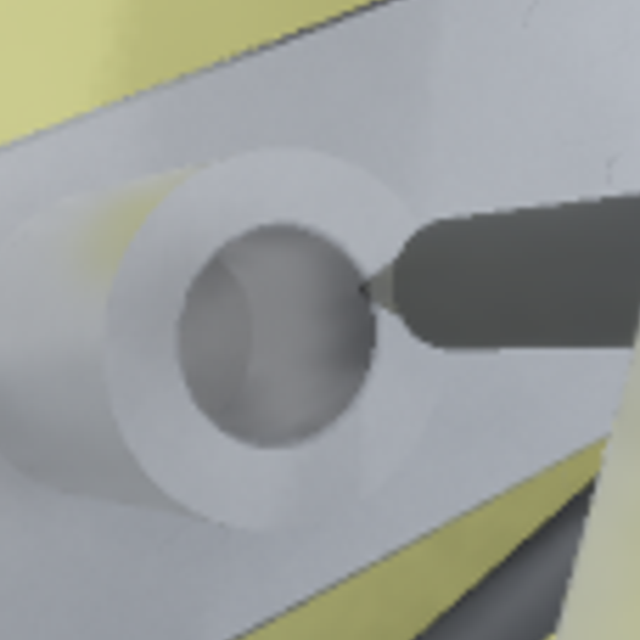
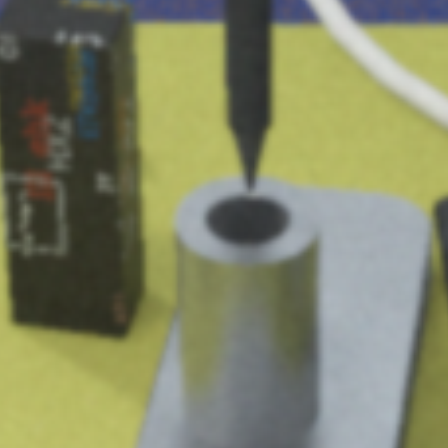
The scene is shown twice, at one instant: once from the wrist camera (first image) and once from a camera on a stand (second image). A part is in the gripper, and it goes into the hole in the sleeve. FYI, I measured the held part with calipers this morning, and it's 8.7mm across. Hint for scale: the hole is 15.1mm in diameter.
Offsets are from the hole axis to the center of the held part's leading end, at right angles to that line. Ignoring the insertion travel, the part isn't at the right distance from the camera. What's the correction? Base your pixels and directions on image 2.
Bring it closer to the camera.
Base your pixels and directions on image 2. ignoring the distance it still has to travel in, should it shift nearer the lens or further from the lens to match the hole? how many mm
nearer the lens, 6.6 mm
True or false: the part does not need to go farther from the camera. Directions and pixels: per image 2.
True
